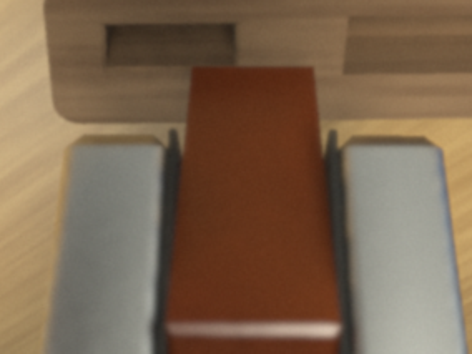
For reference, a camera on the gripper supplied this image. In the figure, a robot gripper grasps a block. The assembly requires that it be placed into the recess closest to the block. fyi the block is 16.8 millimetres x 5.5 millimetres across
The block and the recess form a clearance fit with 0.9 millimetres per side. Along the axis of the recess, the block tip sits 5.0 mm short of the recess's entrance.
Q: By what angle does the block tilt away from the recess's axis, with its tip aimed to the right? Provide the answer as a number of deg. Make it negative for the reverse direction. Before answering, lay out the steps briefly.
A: Tip at [252, 79]
30 mm back along its center line: [252, 251]
If it were straight, that would be at [271, 246]
The difference has a component of 18.9 px to the left
At about 9.16 px/mm, that's 18.9 / 9.16 = 2.1 mm
Its tail end leans asin(2.1 / 30) = 4° that way, so its tip points to the right
Answer: 4
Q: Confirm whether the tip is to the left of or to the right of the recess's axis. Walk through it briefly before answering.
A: Tip at [252, 79], recess at [171, 47]
Gap along the axis ≈ 5.0 mm
Pushed straight in, it lands at [250, 59]
Its miss has a component of 78.6 px to the right
Scale that way ≈ 6.96 px/mm
Offset = 78.6 / 6.96 = 11.3 mm
Answer: Right
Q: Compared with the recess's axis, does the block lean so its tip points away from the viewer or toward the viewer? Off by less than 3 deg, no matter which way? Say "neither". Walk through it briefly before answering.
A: If it were straight, the block would be seen about 37° from end-on
It's seen about 38° from end-on
Its tail end leans 38 - 37 = 1° away from the viewer, so its tip points toward the viewer
Answer: neither
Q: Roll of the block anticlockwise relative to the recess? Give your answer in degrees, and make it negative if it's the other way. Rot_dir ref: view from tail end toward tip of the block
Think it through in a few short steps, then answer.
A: Across its tip, its midline runs from [197, 79] to [308, 79]
Matched to the recess, that would run from [197, 78] to [308, 81]
So it's rolled about 2° anticlockwise
Answer: 2
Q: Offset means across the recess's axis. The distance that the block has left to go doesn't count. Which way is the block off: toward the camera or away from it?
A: Away from the camera, 2.7 mm.
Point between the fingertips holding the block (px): [252, 162]
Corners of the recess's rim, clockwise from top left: [104, 26], [236, 25], [235, 67], [107, 69]
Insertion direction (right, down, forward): [-0.05, -0.48, 0.88]
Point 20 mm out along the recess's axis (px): [168, 141]
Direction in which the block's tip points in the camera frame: [0.02, -0.50, 0.87]
